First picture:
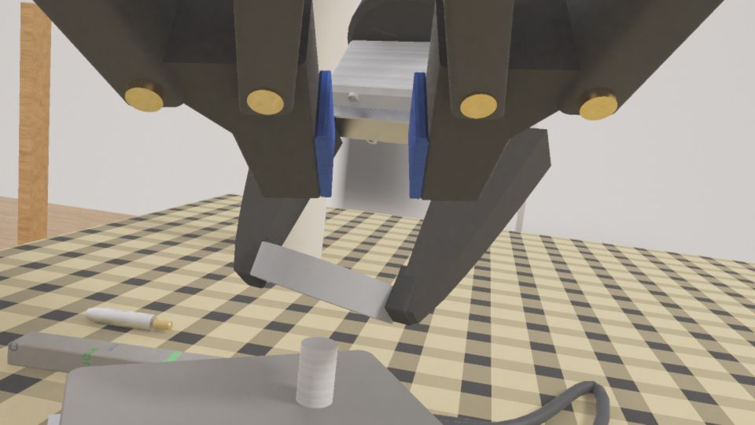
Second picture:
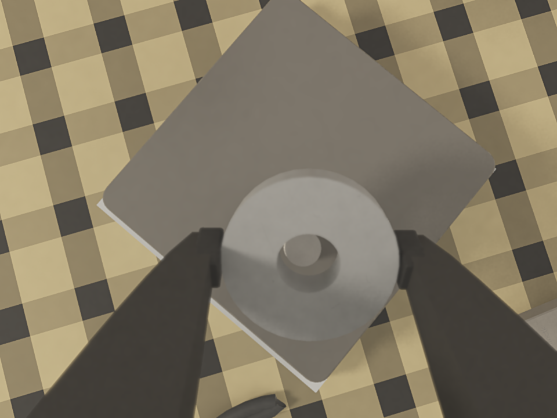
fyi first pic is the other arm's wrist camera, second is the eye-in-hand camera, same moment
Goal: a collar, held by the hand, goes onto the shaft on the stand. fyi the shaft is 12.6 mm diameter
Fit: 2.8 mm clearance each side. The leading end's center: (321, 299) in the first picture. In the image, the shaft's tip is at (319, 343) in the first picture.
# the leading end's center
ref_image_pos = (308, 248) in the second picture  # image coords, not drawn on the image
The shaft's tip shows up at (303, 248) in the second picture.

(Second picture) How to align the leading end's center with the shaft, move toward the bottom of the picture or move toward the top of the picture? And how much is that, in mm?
0 mm
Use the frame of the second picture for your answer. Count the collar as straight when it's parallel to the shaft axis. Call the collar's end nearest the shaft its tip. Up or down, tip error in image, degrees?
Up 21.2°
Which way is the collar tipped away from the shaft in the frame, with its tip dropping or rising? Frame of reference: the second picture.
rising
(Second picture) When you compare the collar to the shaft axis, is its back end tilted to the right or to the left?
Left
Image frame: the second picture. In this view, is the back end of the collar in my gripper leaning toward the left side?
Yes
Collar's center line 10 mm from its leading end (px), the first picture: (331, 271)
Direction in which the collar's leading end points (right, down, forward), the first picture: [-0.33, 0.93, -0.14]
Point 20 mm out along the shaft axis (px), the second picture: (307, 249)
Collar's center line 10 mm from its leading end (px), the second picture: (308, 261)
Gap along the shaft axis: 16 mm
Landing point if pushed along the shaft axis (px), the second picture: (305, 247)
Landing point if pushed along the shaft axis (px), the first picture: (317, 343)
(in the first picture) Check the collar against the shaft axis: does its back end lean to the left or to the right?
Right
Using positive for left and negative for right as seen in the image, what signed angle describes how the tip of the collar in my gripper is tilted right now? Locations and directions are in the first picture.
14.3°
